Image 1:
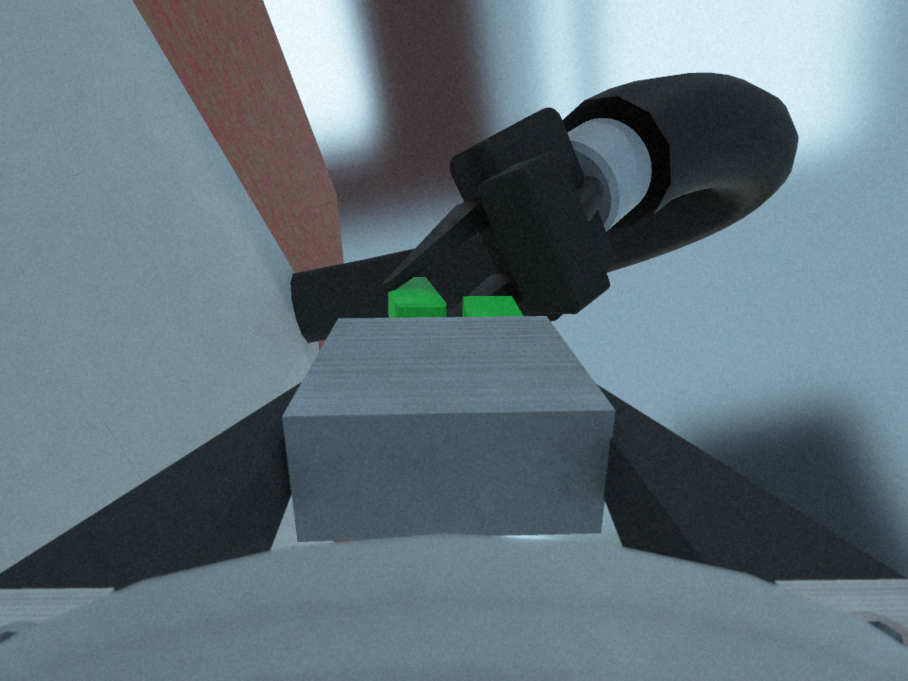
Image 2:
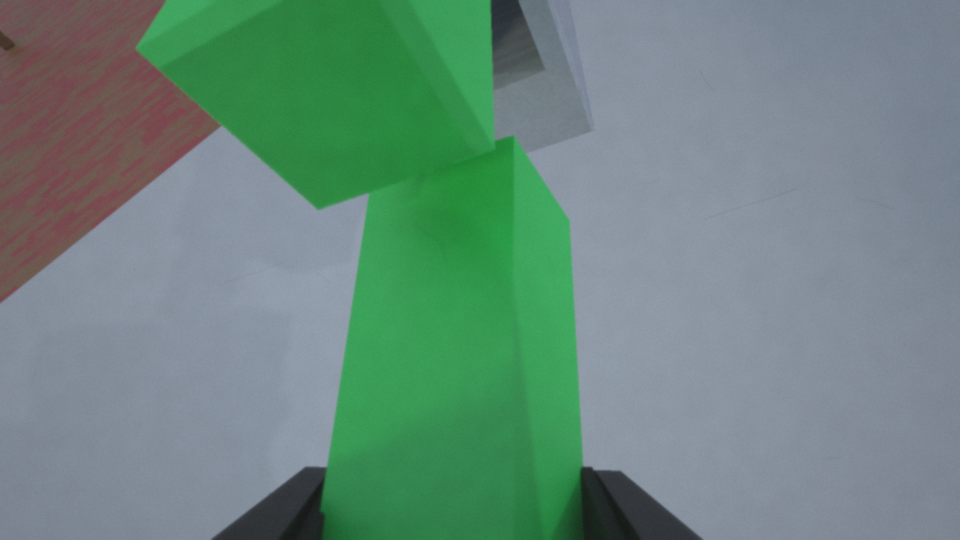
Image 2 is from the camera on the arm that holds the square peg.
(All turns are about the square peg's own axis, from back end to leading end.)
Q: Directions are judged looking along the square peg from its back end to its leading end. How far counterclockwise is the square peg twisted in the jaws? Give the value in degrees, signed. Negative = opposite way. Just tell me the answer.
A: 29
